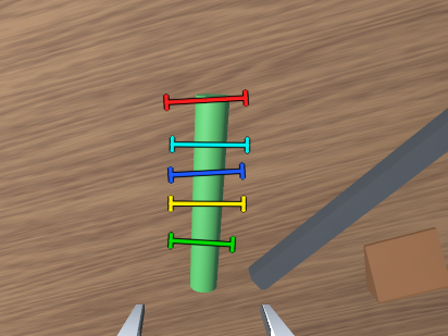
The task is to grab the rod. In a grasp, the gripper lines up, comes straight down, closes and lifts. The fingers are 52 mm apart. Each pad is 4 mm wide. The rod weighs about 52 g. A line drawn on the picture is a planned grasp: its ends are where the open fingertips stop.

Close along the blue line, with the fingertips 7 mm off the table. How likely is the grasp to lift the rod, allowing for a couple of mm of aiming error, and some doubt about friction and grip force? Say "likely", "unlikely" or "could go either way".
likely
